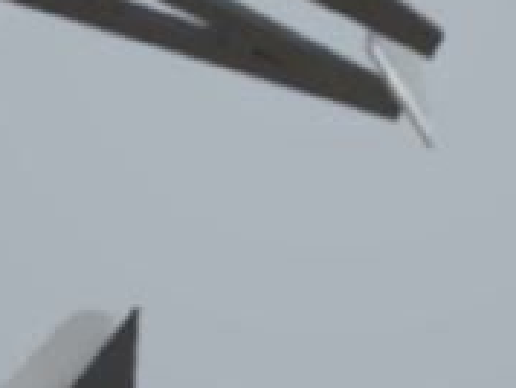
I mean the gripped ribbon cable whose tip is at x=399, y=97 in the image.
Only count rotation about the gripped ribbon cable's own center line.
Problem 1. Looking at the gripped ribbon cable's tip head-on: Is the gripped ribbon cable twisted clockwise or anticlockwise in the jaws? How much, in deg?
30.2 degrees clockwise

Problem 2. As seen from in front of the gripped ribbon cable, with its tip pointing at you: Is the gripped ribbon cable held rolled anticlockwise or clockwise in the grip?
Clockwise

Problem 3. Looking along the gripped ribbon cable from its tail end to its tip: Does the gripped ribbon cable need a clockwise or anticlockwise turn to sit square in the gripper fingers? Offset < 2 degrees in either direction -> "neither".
Clockwise
